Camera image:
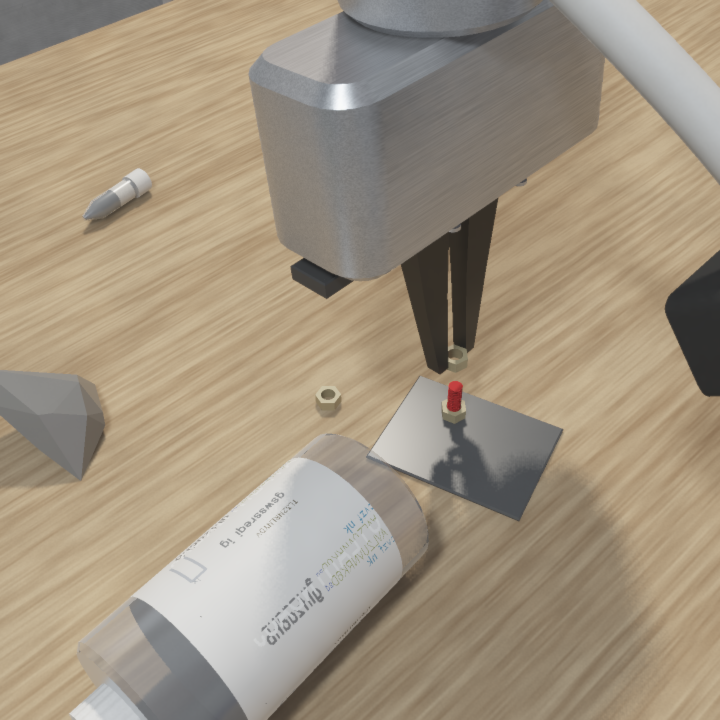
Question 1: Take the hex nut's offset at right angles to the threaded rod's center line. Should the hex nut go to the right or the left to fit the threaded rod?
It should go to the right.
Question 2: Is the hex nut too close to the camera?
No.
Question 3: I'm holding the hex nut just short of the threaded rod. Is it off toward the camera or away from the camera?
It's off away from the camera.
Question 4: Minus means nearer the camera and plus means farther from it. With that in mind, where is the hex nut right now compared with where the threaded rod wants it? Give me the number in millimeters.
+1.0 mm
